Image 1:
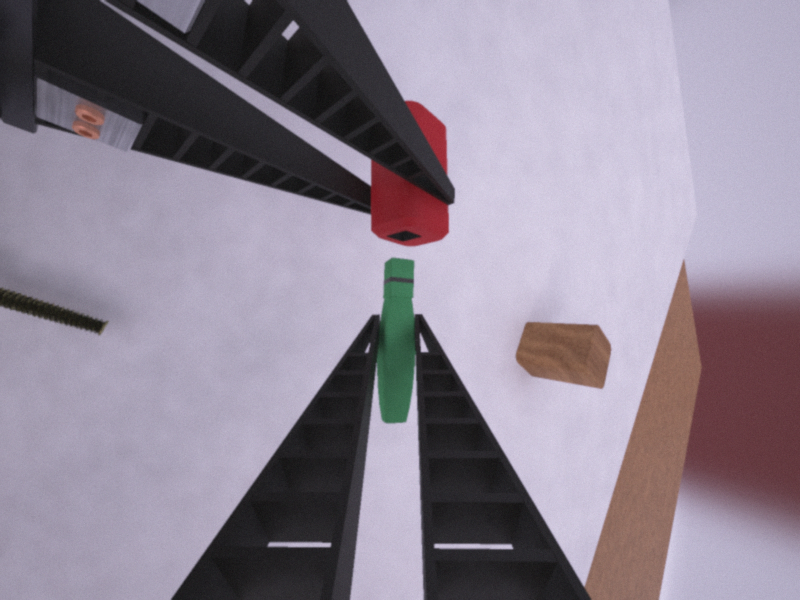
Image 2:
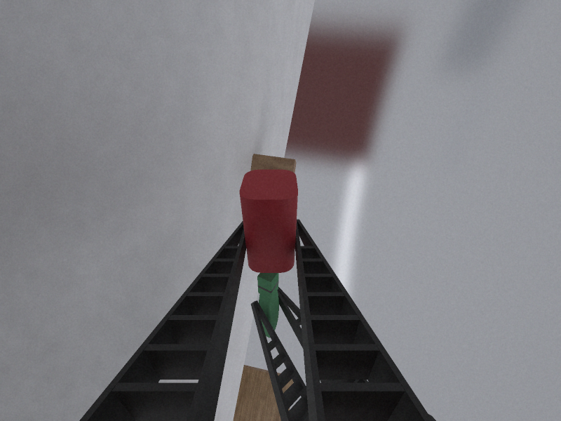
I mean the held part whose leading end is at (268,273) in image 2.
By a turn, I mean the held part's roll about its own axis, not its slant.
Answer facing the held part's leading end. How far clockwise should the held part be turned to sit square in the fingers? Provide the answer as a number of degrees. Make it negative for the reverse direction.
22.4
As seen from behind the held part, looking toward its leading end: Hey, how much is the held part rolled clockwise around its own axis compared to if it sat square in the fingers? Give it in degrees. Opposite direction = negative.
22.4
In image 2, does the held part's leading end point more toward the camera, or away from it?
Toward
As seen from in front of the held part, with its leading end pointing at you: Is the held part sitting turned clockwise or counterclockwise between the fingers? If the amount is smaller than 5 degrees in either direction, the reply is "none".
Counterclockwise
